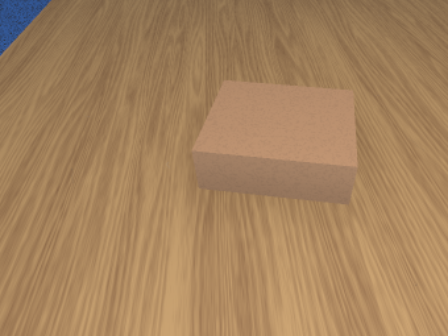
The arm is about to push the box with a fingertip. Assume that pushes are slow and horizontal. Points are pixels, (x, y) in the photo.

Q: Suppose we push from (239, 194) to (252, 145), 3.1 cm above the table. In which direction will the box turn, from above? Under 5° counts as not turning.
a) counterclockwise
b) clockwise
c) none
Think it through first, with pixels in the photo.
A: In the photo, it goes mostly up.
The center of mass is at (280, 136). Projected to the push's height, it's at (280, 126).
The push's line passes left of the center of mass.
Pushing up, left of the center of mass, turns it clockwise.
Answer: b
